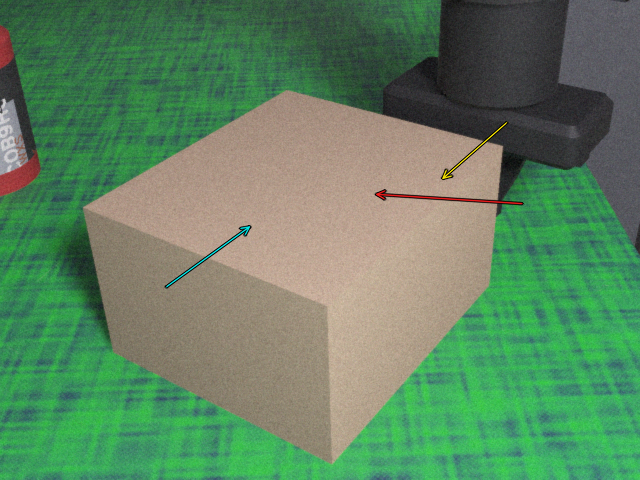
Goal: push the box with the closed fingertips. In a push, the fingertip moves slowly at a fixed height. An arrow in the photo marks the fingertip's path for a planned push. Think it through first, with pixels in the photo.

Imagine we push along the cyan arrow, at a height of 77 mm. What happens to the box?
Center of mass: [306, 250]
Path: [166, 286] to [249, 227]
Looking along the push, its line passes 1 mm left of the center of mass.
That leaves almost no lever to turn it.
Answer: It slides along with almost no turn.
